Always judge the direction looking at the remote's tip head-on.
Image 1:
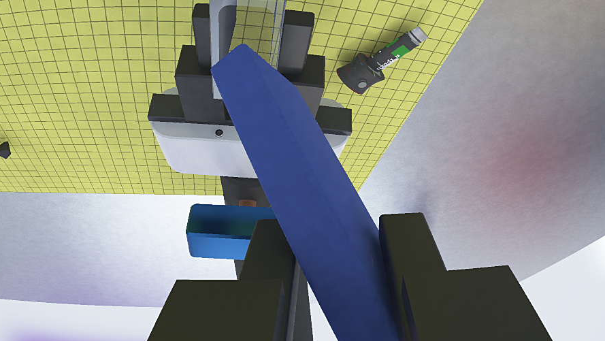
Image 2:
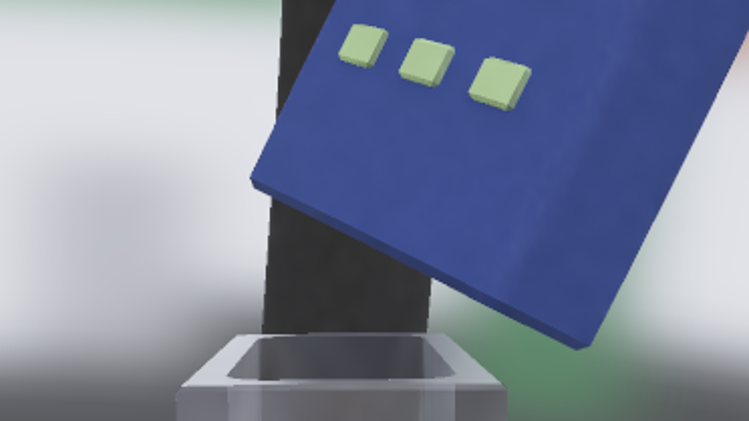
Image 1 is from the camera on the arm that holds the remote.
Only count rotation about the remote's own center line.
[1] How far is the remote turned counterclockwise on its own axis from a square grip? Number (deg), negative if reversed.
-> -22.6
